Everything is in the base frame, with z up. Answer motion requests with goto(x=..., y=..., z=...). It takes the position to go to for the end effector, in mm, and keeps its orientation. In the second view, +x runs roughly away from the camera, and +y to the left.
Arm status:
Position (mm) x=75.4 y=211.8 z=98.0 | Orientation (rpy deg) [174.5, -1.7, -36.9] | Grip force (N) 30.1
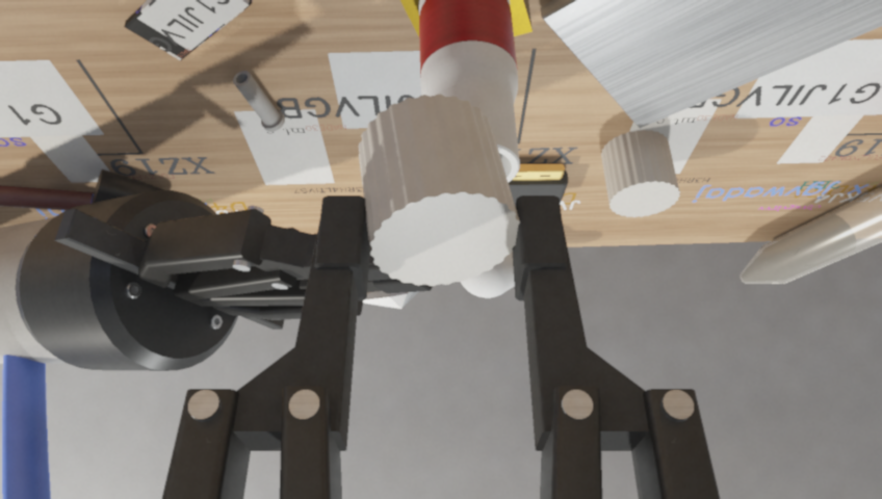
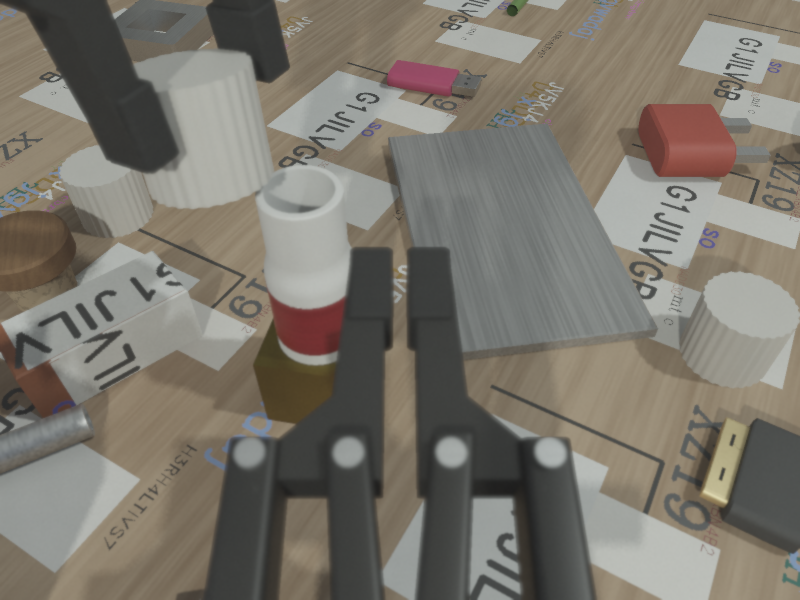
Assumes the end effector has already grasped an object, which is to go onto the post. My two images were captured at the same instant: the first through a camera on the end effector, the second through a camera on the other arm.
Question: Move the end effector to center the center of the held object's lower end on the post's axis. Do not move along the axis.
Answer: goto(x=74.7, y=193.0, z=98.0)
